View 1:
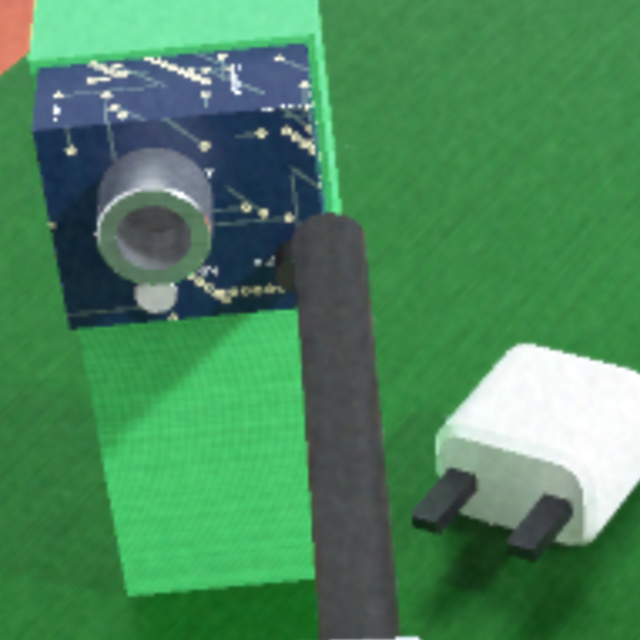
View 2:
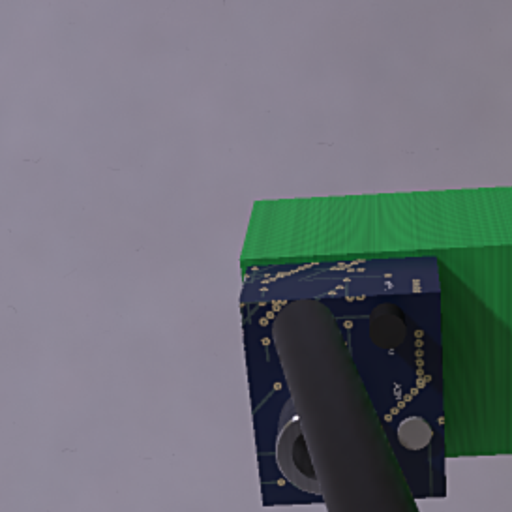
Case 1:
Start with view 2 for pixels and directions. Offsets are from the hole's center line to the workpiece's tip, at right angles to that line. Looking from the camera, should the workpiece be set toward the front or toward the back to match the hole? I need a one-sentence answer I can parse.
It should be set toward the back.

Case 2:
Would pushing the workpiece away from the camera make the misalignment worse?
No

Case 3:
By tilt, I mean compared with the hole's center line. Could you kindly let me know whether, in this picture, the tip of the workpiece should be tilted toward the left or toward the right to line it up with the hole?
The tip should be tilted toward the right.

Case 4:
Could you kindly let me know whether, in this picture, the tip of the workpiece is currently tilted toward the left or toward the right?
The tip is tilted toward the left.

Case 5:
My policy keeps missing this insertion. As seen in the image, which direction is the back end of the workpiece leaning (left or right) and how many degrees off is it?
Right, 10 degrees

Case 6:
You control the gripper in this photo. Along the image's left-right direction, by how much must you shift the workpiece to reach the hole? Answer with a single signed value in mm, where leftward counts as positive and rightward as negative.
-5.8 mm

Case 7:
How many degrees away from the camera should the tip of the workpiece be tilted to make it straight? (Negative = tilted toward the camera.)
-2°
